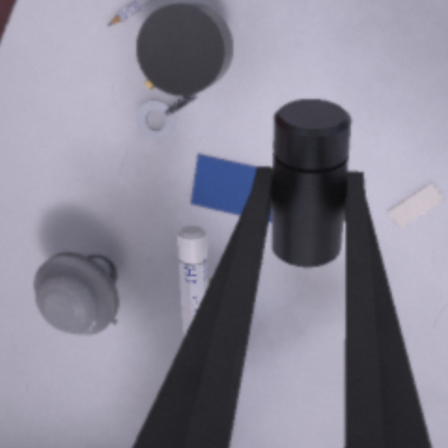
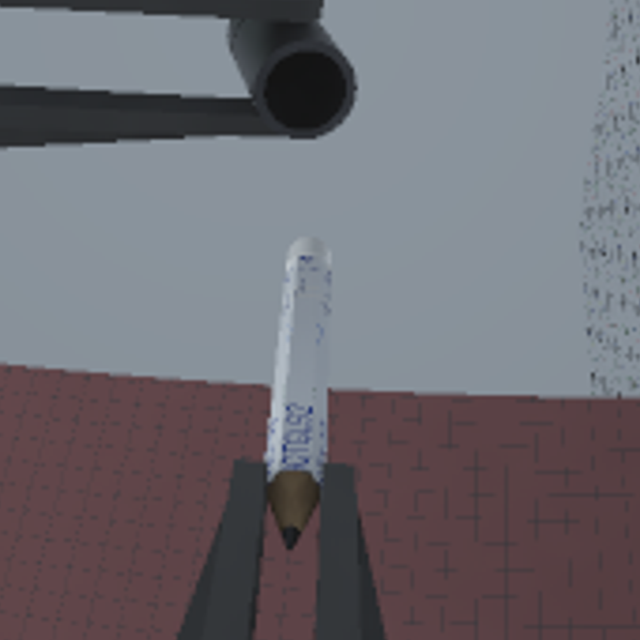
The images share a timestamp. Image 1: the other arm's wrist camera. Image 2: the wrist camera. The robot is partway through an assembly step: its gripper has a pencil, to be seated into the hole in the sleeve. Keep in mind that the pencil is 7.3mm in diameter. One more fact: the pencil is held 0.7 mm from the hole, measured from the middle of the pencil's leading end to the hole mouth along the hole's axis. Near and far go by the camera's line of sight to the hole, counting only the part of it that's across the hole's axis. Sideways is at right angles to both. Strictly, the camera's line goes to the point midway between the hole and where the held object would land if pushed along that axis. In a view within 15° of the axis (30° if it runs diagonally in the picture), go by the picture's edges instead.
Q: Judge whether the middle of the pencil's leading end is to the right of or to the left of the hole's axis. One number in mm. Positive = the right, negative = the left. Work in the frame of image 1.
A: -28.0

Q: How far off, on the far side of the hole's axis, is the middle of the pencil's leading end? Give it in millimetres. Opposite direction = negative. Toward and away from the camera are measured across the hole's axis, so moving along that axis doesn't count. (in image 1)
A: 7.0

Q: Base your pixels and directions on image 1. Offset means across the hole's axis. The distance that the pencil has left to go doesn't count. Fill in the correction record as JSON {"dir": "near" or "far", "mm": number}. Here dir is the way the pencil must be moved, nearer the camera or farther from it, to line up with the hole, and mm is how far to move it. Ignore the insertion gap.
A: {"dir": "near", "mm": 7.0}

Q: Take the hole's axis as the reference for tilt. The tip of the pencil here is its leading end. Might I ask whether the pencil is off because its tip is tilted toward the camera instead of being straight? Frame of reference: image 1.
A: No
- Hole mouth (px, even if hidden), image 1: (306, 245)
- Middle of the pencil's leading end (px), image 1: (191, 229)
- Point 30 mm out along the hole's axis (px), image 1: (302, 329)
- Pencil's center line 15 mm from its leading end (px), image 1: (193, 280)
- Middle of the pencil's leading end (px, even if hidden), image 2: (309, 255)
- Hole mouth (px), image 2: (305, 90)
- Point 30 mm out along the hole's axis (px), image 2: (343, 154)
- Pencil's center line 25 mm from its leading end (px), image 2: (305, 316)
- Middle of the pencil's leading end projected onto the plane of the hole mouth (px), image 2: (308, 253)
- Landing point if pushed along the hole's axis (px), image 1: (191, 227)
